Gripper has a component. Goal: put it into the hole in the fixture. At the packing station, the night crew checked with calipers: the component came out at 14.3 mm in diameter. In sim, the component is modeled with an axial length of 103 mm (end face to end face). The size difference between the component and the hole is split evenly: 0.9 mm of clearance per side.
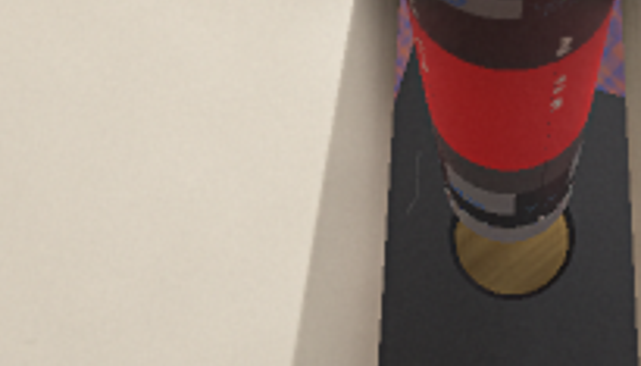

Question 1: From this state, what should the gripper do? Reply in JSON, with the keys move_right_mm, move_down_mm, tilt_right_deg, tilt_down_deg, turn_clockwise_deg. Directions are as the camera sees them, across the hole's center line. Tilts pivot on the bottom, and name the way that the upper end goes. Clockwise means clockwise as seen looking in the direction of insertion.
{"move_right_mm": 0.5, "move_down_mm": -0.5, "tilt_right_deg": 0, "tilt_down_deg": 0, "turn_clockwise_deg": 0}
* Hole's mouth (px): (511, 235)
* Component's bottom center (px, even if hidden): (508, 179)
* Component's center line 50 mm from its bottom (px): (509, 51)
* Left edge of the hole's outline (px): (455, 235)
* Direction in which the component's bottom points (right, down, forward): [-0.01, 0.37, 0.93]
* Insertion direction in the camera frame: [-0.01, 0.37, 0.93]
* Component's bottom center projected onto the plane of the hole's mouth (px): (508, 238)
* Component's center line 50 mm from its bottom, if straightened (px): (509, 51)
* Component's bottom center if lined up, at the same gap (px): (513, 175)
